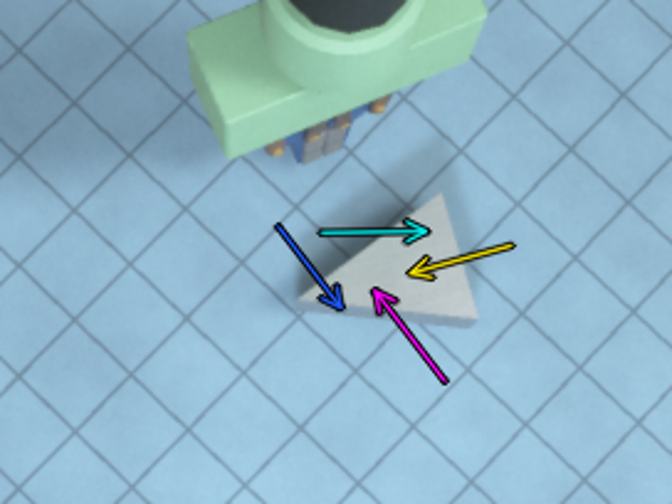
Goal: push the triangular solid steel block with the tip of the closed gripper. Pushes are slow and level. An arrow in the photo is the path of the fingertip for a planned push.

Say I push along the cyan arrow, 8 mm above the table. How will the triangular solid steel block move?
It slides, and turns clockwise by about 20° (seen from above).
